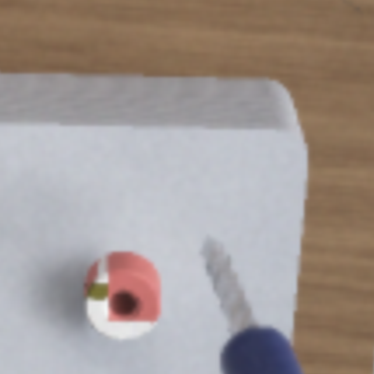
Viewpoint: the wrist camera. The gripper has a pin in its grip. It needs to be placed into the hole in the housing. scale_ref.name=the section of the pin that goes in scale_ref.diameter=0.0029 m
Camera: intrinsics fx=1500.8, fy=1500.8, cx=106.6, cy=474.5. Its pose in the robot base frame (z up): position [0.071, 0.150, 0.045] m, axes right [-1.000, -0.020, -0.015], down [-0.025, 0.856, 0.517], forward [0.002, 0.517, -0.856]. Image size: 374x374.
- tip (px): (207,235)
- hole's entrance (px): (122,306)
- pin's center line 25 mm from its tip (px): (250,345)
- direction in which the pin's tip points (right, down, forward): [-0.12, -0.56, 0.82]

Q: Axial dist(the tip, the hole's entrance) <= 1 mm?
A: no
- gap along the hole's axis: 6 mm
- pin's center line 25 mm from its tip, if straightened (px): (218,333)
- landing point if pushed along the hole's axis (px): (205,215)

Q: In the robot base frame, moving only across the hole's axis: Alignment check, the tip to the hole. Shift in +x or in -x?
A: +x

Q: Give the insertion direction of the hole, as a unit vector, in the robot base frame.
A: [0.00, 0.00, -1.00]

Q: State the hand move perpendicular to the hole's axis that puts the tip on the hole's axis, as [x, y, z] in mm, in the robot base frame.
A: [9.2, 11.7, 0.0]

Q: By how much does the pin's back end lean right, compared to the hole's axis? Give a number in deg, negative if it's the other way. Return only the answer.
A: 7

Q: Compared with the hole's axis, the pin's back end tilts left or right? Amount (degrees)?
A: right, 7 degrees

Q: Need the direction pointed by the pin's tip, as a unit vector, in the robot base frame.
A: [0.13, -0.06, -0.99]

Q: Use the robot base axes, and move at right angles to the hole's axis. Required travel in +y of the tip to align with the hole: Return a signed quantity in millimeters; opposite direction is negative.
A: 12

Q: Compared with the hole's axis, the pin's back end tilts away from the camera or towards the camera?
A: away

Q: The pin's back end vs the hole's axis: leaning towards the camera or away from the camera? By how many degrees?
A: away, 4 degrees

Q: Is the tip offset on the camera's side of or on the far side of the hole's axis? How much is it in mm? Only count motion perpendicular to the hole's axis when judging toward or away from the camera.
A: camera's side, 11 mm

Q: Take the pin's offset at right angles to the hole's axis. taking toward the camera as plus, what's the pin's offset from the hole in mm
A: +11 mm
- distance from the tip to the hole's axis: 15 mm
